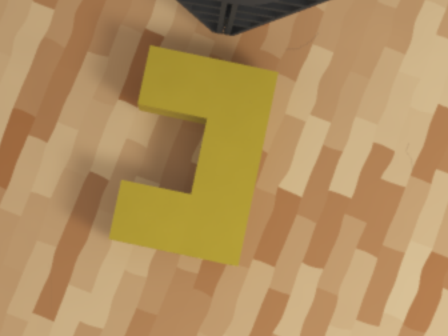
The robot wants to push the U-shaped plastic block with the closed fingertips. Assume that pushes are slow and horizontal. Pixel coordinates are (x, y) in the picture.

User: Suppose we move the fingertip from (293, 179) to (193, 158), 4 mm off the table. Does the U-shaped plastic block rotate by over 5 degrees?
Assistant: No.
